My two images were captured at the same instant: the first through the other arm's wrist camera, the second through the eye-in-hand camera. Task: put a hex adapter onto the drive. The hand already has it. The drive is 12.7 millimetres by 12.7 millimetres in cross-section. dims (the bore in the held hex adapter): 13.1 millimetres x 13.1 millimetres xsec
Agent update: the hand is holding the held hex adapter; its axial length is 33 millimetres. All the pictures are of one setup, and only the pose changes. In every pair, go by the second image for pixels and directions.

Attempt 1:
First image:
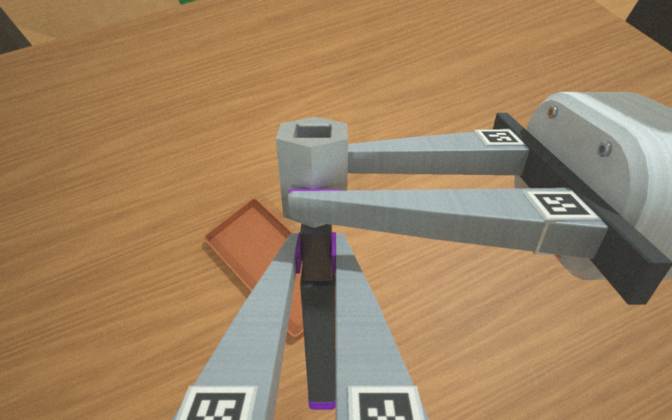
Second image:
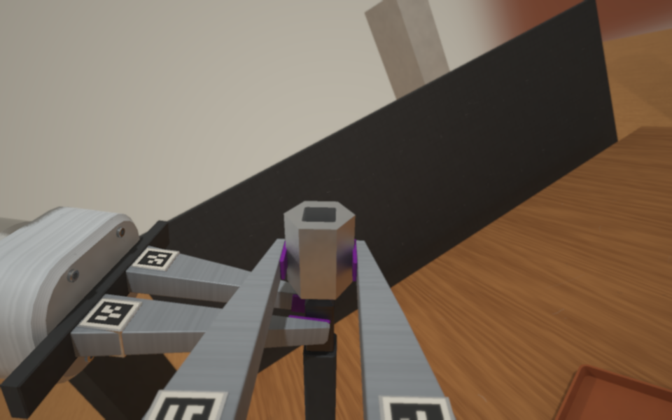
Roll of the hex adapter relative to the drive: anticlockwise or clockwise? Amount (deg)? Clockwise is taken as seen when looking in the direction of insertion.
0°

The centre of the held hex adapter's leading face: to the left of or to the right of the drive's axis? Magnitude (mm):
0.0 mm

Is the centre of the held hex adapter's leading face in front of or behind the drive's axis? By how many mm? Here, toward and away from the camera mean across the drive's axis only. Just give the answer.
0.0 mm

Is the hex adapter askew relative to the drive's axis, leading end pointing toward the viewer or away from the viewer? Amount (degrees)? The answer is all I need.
0°

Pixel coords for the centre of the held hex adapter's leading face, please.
x=320, y=281

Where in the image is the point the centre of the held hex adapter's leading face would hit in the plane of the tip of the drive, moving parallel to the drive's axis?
x=320, y=293

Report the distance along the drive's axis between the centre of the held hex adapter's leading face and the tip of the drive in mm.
6.8 mm

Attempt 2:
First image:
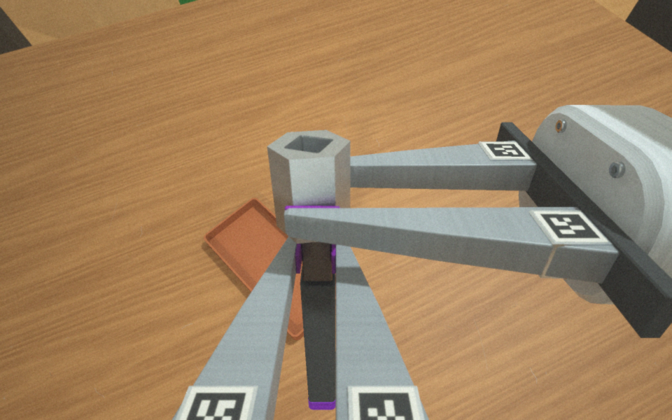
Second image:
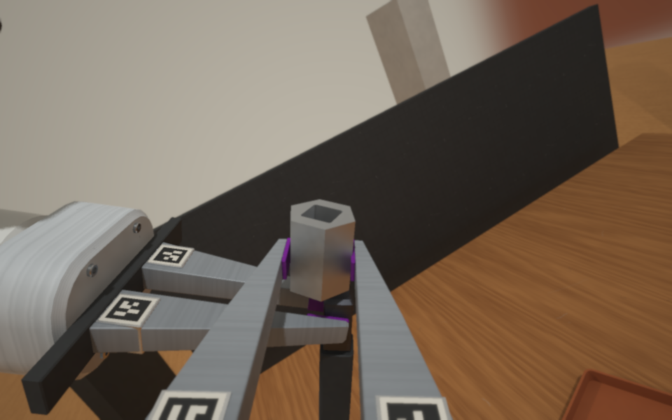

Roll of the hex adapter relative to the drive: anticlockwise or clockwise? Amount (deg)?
clockwise, 23°

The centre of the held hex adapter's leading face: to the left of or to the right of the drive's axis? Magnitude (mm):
left, 8.9 mm

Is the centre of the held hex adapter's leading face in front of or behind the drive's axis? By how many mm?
behind, 0.5 mm

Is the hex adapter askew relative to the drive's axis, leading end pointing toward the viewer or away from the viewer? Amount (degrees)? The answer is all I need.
toward, 1°

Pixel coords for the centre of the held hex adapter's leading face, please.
x=318, y=281

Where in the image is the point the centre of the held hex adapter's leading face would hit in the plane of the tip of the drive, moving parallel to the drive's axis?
x=318, y=291

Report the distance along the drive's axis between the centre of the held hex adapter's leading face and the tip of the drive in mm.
5.3 mm

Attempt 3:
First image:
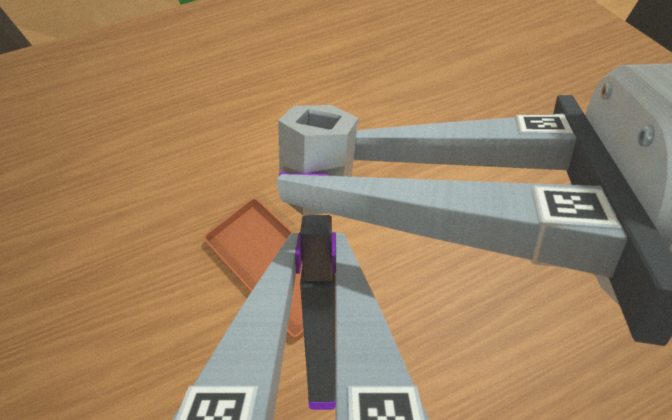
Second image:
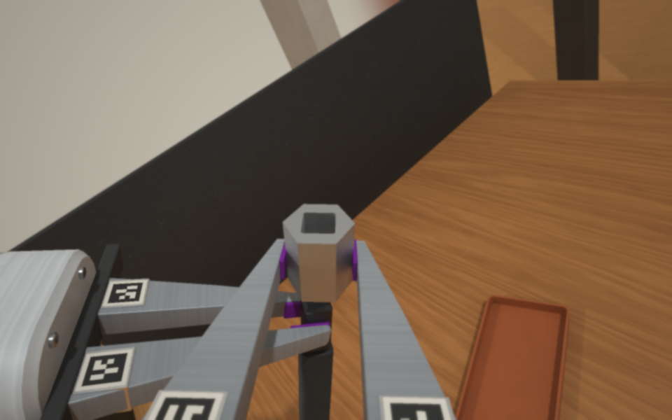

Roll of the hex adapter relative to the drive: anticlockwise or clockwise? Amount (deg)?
clockwise, 17°

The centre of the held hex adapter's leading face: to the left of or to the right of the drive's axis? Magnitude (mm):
right, 1.7 mm

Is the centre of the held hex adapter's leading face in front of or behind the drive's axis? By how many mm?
behind, 0.4 mm

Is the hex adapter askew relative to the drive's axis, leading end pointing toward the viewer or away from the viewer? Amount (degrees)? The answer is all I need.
away, 5°

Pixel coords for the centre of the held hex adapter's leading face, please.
x=320, y=280

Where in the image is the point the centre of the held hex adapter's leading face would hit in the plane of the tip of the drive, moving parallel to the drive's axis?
x=319, y=298

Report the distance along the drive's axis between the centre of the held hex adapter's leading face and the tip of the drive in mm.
11.2 mm
